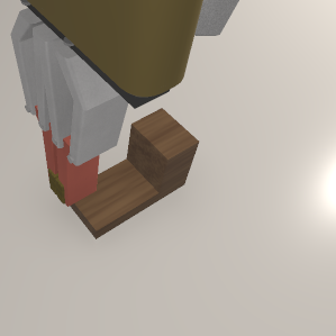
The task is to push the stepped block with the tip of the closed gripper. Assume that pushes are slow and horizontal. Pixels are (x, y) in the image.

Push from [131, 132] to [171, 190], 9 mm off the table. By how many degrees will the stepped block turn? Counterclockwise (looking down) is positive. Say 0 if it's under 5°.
-52
